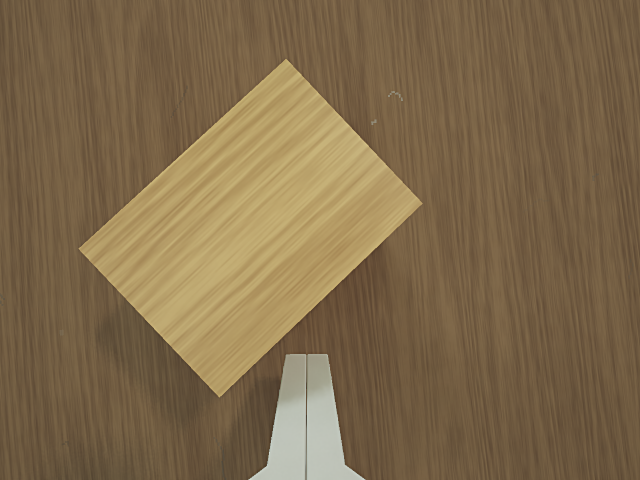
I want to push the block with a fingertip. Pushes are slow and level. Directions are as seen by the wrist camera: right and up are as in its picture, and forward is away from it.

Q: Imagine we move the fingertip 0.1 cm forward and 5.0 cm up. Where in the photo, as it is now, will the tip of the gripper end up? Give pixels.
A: [305, 221]

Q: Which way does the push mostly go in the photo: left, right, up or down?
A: up

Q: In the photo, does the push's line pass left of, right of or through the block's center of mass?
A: Right of it

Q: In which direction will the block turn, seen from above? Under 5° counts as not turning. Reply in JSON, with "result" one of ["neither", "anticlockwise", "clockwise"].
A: {"result": "anticlockwise"}
